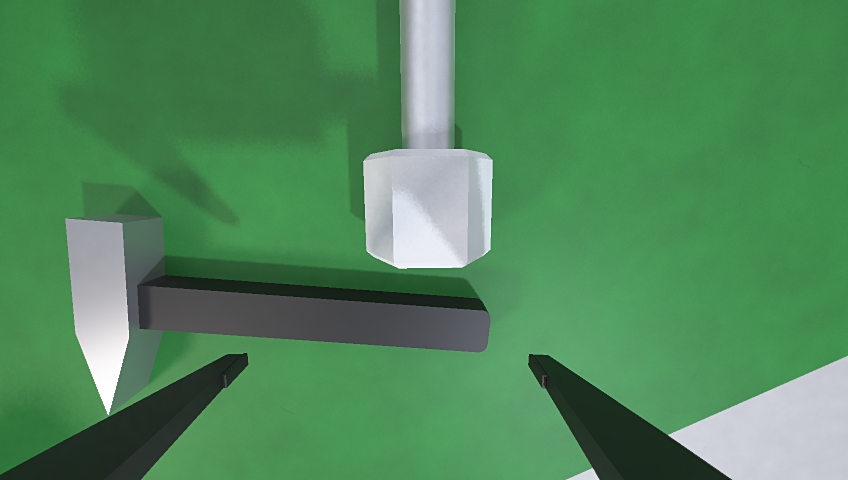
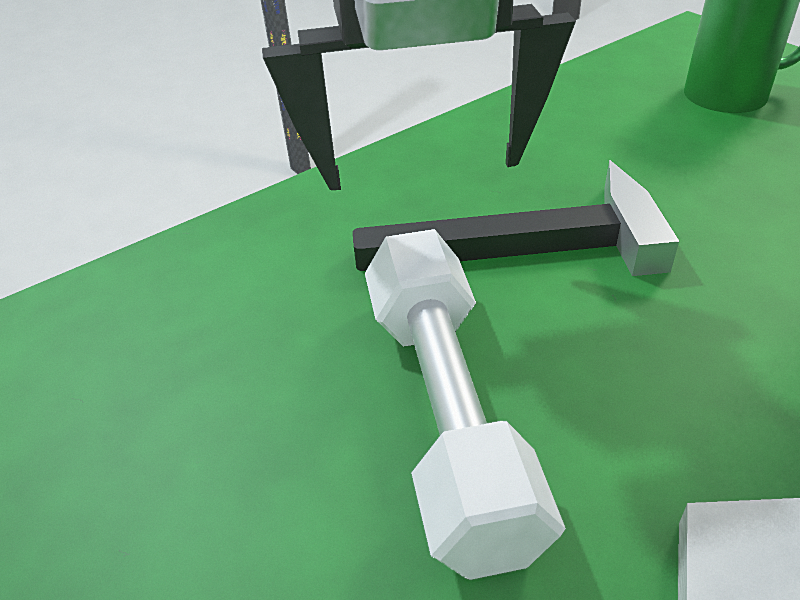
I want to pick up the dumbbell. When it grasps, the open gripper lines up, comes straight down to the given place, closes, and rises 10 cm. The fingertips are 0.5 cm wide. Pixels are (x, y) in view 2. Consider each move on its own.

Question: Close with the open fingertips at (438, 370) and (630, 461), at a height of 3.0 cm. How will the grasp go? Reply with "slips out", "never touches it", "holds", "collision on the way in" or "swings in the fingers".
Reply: collision on the way in

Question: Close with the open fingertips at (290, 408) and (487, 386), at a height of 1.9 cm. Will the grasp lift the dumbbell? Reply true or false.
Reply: true
